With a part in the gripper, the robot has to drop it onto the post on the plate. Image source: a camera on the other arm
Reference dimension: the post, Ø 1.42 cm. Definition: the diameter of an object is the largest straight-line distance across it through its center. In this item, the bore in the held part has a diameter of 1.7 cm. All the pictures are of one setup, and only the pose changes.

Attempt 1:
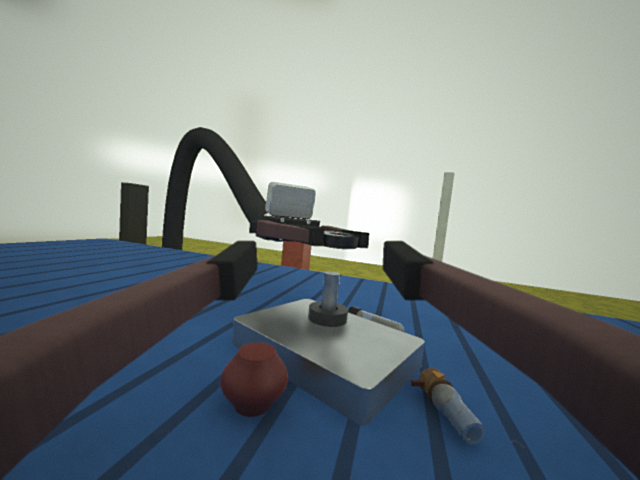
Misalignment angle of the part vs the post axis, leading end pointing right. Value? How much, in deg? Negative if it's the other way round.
0
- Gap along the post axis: 24.3 mm

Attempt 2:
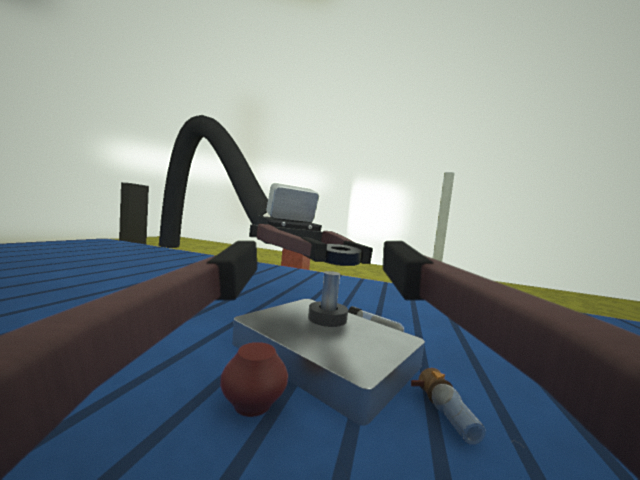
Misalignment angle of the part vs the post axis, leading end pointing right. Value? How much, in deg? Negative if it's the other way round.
0
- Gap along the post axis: 12.7 mm

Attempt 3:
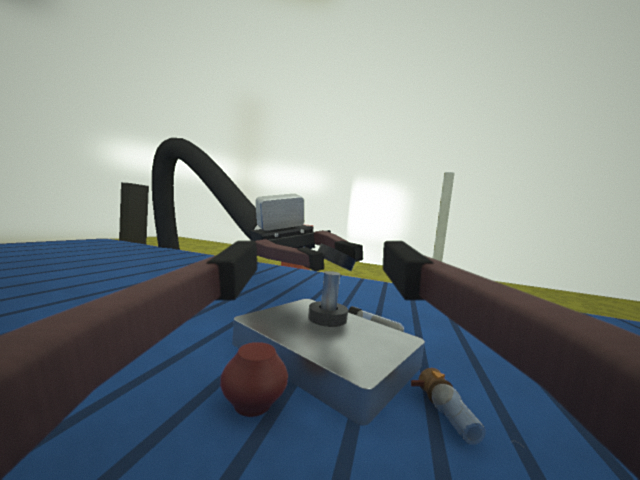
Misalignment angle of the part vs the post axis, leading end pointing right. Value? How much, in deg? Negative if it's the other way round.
-20
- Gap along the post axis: 8.4 mm
